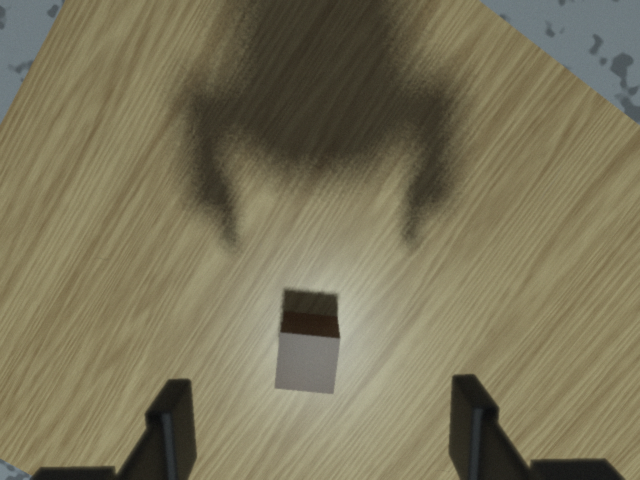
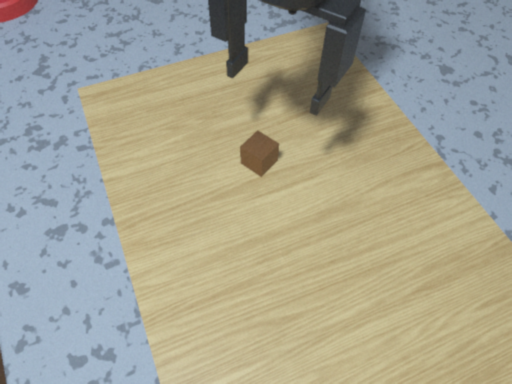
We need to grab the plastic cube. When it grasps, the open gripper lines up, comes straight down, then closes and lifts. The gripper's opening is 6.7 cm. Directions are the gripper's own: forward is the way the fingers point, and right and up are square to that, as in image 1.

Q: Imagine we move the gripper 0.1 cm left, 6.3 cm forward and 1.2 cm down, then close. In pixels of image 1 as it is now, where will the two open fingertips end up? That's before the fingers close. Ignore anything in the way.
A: (237, 353) and (398, 350)

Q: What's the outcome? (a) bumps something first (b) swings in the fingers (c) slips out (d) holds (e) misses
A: d
